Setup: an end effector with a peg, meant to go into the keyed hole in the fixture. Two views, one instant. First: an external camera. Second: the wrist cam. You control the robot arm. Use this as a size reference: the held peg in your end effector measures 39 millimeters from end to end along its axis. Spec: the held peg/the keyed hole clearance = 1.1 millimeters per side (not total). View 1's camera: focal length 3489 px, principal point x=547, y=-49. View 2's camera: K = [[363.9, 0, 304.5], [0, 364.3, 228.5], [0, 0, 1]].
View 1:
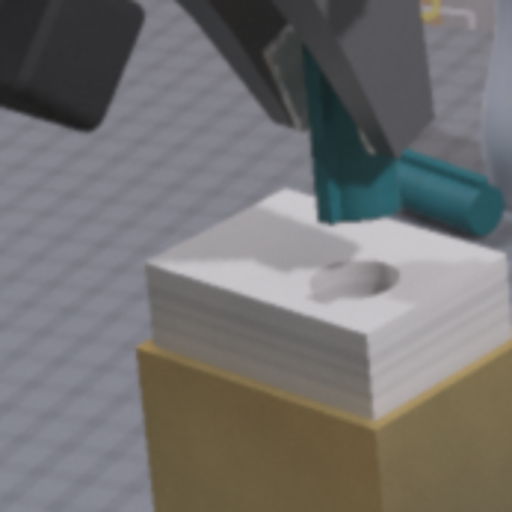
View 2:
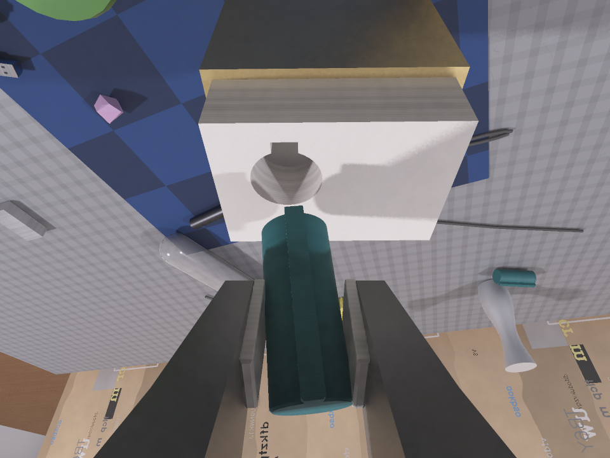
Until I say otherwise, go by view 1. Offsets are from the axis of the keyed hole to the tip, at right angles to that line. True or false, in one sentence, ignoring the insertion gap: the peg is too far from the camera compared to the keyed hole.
True, it is too far from the camera.

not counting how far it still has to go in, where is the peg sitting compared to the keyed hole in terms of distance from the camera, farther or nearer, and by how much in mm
farther, 5.4 mm

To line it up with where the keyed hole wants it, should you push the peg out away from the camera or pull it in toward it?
Pull in

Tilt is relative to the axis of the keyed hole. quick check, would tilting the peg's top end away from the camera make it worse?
yes

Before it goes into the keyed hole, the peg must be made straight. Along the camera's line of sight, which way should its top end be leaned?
Toward the camera

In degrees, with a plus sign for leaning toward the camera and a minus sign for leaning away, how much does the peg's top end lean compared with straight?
-8°

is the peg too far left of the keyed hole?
no
